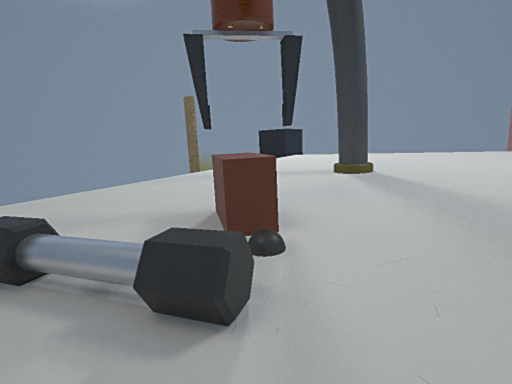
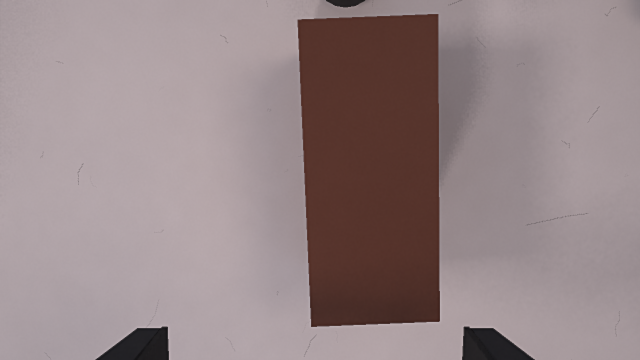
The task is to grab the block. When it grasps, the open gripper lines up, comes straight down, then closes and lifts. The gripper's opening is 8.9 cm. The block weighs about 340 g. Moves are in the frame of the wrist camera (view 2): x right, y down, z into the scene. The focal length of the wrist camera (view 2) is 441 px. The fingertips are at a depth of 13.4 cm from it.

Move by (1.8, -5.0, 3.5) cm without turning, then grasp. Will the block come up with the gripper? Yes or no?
Yes

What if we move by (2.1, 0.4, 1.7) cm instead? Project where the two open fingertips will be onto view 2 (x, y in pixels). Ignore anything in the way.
(246, 338) and (506, 338)

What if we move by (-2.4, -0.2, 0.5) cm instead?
(99, 332) and (381, 332)

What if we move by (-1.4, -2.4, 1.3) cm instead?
(140, 259) and (408, 259)

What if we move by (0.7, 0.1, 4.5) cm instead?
(224, 306) and (444, 306)

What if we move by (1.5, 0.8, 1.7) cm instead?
(230, 350) and (490, 350)

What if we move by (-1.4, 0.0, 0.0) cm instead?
(123, 345) and (416, 345)

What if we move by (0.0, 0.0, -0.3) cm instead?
(166, 348) and (465, 349)
